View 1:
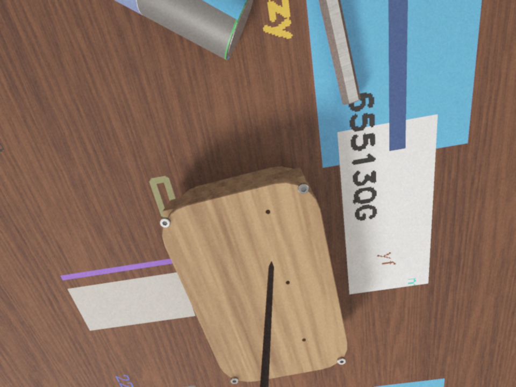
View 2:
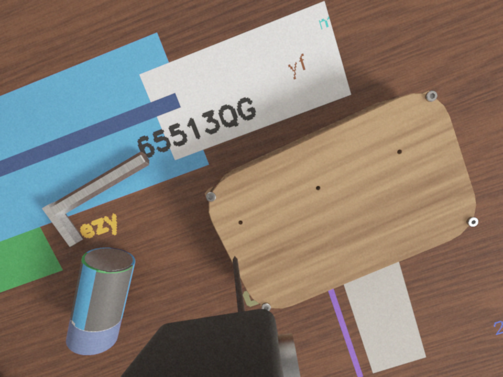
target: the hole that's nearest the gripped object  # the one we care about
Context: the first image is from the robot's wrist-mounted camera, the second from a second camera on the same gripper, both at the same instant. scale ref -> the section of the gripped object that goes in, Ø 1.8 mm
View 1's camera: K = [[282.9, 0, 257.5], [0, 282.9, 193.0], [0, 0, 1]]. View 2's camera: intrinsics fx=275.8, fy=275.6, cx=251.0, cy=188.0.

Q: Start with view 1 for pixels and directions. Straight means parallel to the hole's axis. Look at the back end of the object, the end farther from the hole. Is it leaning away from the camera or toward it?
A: Away
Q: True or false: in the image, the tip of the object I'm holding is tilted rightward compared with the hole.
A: True
